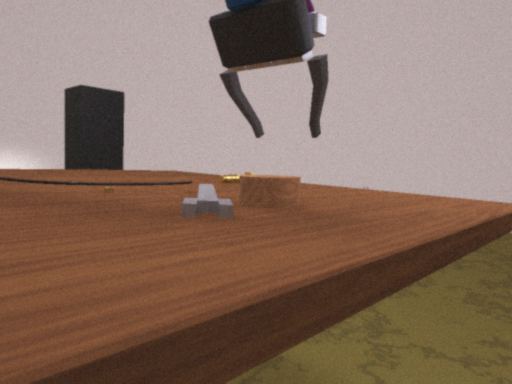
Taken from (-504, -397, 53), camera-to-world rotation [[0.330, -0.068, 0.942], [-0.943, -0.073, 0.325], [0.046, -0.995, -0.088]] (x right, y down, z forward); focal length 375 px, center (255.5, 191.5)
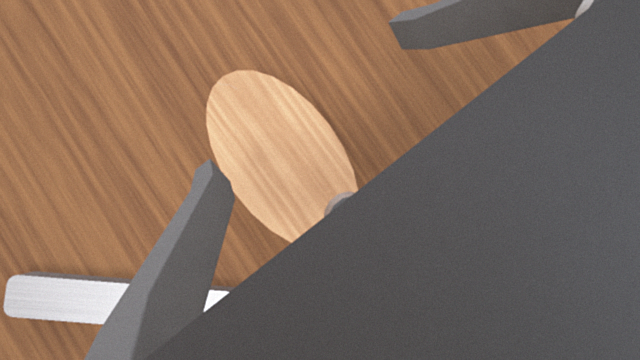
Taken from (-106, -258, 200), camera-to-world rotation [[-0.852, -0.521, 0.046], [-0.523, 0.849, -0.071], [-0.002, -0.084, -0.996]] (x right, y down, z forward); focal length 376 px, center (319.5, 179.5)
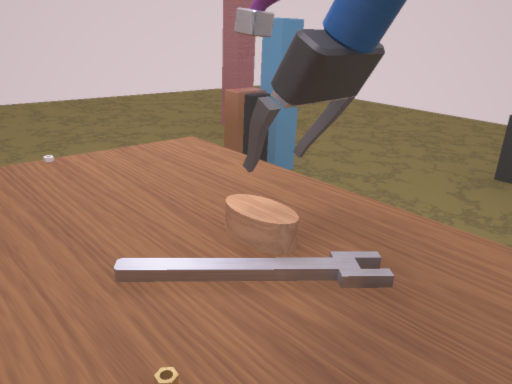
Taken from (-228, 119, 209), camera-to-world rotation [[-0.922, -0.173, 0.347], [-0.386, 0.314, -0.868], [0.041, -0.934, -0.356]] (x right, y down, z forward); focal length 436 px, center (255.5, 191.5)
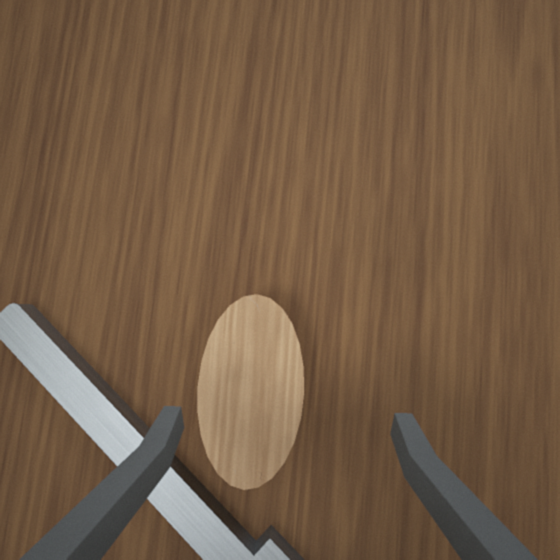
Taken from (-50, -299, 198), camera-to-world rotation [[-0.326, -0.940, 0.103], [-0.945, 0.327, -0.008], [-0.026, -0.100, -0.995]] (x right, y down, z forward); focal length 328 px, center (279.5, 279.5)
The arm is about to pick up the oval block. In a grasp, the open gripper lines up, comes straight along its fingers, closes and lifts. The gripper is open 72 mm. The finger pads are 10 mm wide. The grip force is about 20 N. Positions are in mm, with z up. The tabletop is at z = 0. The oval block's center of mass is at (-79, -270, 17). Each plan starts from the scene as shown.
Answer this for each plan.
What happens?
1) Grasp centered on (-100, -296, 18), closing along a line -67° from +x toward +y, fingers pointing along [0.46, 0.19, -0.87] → A finger hits the oval block on the way in.
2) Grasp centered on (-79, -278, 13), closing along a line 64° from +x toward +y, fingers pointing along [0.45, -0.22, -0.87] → It's held firmly, and lifts cleanly.
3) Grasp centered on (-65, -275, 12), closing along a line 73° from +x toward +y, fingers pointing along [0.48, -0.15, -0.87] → It's held firmly, and lifts cleanly.
